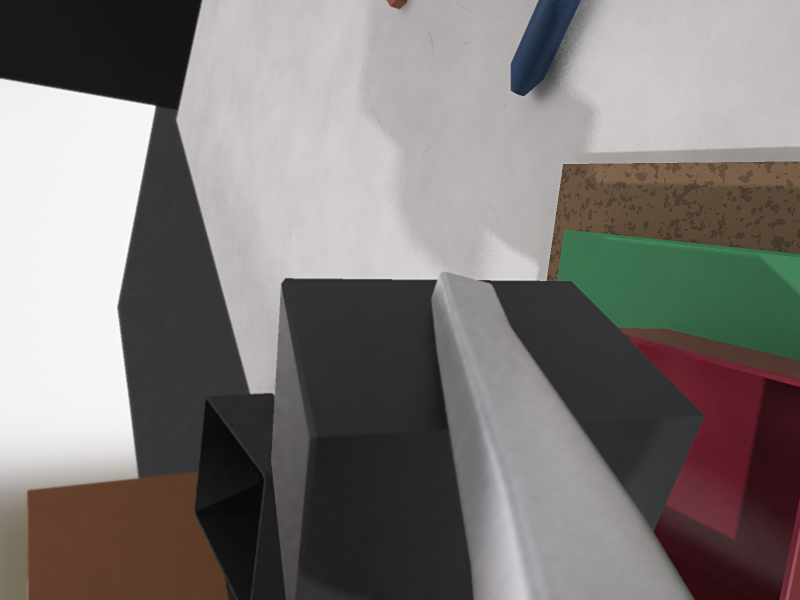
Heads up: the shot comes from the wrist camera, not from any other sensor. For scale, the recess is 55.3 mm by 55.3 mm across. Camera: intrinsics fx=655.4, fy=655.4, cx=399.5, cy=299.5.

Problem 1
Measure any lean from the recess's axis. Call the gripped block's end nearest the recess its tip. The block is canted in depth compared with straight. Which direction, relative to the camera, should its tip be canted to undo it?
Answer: Away from the camera
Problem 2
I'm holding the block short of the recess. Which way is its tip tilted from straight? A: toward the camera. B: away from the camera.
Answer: A
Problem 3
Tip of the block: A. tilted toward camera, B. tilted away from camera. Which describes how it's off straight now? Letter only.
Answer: A
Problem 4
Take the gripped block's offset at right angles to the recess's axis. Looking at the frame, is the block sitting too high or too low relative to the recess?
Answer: Too high
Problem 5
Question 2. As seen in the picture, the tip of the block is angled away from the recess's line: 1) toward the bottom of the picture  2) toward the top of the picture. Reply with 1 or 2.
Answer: 1
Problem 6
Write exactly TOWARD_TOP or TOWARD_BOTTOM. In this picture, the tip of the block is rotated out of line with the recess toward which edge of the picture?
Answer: TOWARD_BOTTOM
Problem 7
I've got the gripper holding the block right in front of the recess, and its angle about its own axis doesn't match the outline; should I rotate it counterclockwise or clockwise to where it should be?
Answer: Rotate it 20° counterclockwise.
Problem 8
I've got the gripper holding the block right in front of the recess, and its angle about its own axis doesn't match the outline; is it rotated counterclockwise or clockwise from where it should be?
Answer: It's rotated 20° clockwise from where it should be.
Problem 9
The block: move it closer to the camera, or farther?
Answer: Closer
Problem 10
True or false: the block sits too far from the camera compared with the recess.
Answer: True
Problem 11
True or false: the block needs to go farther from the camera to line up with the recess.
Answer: False
